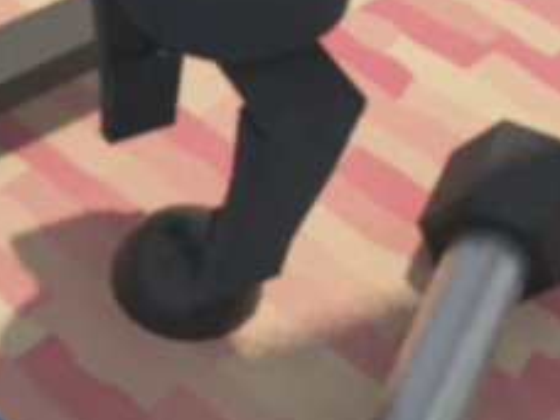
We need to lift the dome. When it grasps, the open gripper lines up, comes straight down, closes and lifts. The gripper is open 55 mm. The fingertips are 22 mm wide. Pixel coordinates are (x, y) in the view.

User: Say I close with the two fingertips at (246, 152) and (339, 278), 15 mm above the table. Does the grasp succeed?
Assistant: No.
